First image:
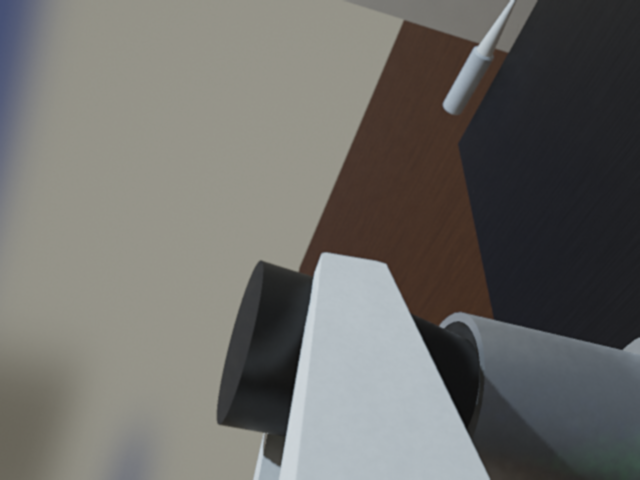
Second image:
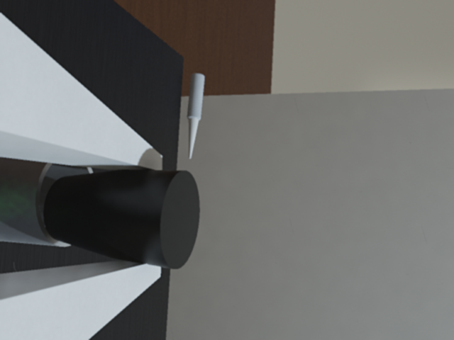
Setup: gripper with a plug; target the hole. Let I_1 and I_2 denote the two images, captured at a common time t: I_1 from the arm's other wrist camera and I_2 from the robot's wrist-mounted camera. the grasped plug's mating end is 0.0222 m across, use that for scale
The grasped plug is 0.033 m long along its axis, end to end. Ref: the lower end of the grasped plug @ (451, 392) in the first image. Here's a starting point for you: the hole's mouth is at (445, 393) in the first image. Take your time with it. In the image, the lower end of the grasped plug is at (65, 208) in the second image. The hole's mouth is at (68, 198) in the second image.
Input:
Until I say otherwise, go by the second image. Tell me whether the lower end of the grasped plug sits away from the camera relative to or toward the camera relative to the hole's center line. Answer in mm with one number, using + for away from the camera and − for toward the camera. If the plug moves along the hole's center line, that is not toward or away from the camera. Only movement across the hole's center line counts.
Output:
-2
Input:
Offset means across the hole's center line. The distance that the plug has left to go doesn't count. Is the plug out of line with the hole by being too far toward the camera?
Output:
Yes
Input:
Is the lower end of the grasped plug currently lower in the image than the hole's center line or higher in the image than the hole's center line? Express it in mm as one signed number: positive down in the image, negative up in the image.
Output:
+3
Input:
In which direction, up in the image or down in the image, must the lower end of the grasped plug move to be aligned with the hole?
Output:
up
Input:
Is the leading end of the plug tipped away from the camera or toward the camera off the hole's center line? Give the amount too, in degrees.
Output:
toward, 1°
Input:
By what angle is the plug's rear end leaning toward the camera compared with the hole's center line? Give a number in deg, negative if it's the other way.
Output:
-1
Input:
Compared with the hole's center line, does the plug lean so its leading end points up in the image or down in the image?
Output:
up
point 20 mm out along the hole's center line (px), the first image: (322, 367)
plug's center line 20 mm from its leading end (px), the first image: (326, 361)
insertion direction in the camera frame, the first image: [0.96, 0.23, 0.18]
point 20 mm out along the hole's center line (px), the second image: (135, 201)
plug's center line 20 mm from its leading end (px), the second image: (133, 214)
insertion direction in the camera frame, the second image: [-0.94, -0.02, 0.33]
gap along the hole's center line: 0 mm
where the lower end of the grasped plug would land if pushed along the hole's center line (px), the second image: (63, 208)
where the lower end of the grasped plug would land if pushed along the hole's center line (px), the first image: (454, 393)
